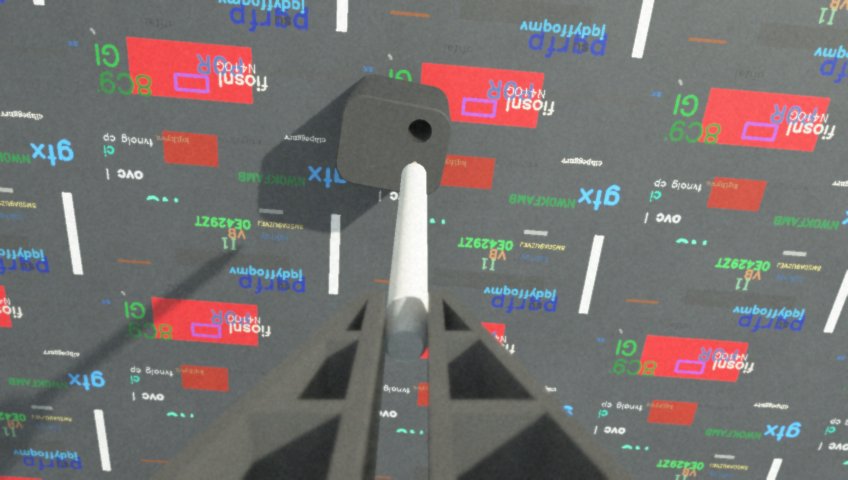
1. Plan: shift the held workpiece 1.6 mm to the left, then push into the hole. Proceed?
No. That move goes the wrong way. Shift the held workpiece 1.6 mm to the right. Then guide it straight in.
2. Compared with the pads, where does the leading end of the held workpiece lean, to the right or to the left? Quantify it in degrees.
0.0°
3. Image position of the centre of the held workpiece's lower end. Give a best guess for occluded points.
(414, 162)
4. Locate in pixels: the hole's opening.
(419, 131)
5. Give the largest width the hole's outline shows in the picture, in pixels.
24 px
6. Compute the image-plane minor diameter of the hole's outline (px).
24 px
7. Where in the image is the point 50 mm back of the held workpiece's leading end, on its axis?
(412, 201)
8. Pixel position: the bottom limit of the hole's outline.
(419, 143)
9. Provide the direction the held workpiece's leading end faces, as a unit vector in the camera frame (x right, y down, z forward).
[0.00, -0.38, 0.93]
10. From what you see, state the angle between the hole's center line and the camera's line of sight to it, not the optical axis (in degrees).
14.3°
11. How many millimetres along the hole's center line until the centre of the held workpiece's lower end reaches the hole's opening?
Can't tell exactly when looking along the axis: probably 28 to 61 mm. A look from the side would help.
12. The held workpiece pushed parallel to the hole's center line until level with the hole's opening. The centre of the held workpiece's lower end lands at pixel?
(416, 132)
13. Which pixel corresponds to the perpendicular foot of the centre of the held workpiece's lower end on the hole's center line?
(418, 161)
